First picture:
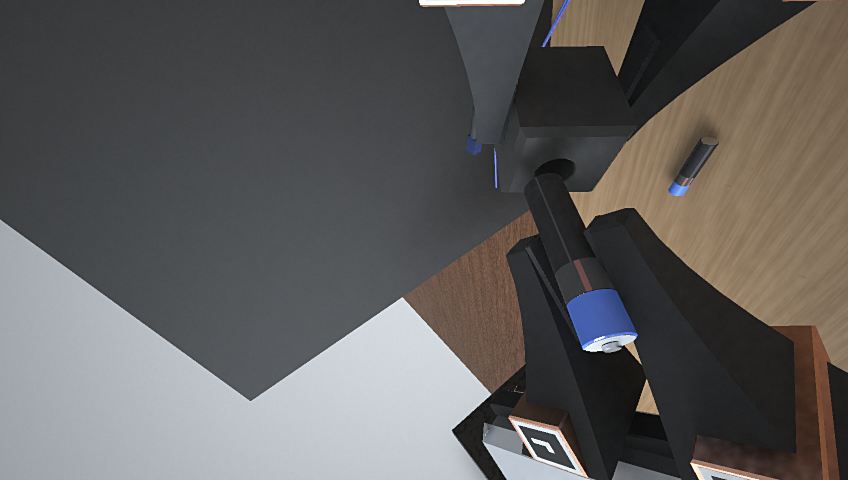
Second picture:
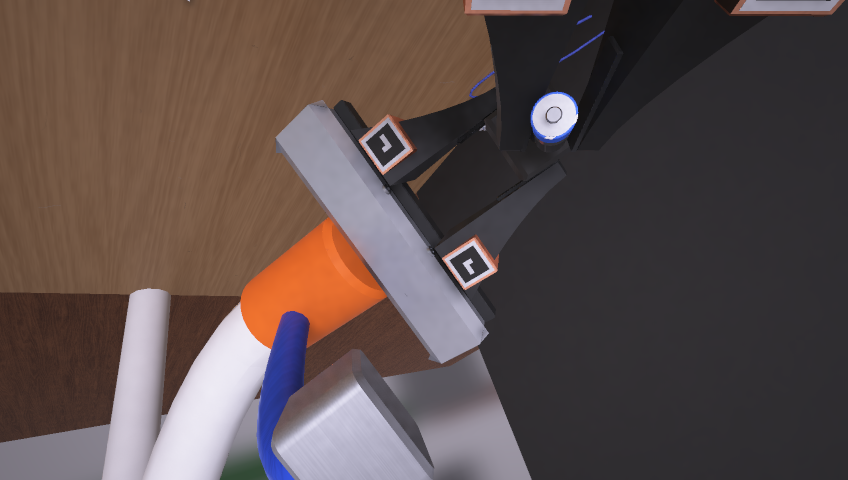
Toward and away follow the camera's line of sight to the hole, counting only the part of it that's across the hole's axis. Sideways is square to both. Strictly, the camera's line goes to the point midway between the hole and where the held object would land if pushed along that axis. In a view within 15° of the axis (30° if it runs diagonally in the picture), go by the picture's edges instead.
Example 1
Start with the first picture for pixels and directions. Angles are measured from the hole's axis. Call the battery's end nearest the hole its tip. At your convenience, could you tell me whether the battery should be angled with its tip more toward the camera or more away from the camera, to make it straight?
Toward
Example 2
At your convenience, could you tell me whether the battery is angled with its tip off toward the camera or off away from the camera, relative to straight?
Away
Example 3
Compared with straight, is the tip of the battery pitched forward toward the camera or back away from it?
The tip is pitched back away from the camera.
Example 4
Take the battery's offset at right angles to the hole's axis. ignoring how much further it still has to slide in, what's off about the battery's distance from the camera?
it's too close
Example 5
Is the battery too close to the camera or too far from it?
Too close
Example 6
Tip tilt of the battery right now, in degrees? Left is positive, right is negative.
+8.2°
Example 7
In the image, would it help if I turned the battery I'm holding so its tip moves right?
Yes
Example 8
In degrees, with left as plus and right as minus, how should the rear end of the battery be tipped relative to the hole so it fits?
+8.2°
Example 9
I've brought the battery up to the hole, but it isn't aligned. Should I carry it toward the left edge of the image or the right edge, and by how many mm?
The right edge, 3.8 mm
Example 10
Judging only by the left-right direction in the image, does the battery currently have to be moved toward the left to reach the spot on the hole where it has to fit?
No
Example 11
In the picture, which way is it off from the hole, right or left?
left
